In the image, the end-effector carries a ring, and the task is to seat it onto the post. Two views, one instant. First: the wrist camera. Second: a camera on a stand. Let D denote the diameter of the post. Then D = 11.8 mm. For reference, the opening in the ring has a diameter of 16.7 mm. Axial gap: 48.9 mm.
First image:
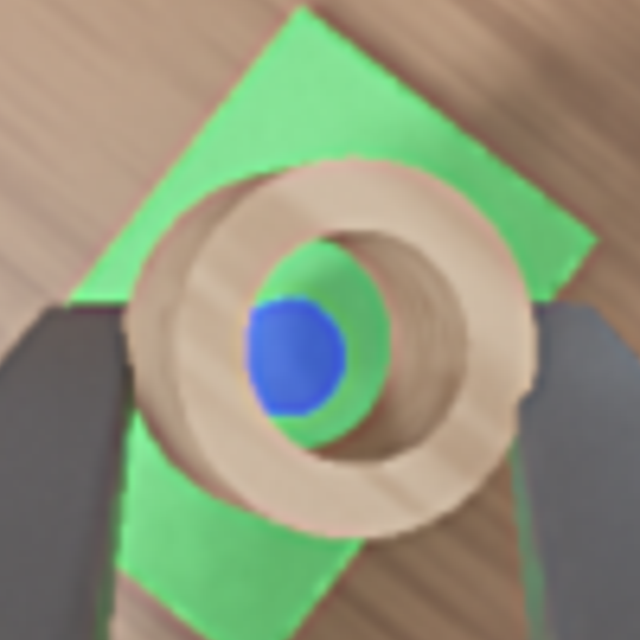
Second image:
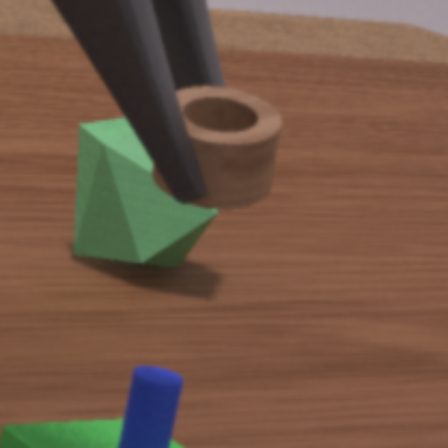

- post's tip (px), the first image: (286, 358)
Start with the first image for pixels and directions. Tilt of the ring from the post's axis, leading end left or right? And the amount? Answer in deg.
left, 17.4°
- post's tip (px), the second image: (158, 375)
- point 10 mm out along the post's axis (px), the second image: (166, 335)
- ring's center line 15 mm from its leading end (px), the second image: (219, 122)
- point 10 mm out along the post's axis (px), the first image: (285, 361)
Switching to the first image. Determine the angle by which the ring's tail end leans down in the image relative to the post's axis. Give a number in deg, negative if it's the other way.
-0.3
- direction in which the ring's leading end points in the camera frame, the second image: [-0.02, 0.87, 0.48]
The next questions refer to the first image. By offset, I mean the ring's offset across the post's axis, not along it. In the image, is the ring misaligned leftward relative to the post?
No
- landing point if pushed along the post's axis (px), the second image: (169, 380)
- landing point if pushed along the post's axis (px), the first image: (297, 328)
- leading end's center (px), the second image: (211, 179)
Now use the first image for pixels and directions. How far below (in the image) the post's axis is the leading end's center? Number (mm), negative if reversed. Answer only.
-2.9
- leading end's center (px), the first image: (290, 342)
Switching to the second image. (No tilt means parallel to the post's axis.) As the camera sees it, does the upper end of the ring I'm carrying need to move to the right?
Yes
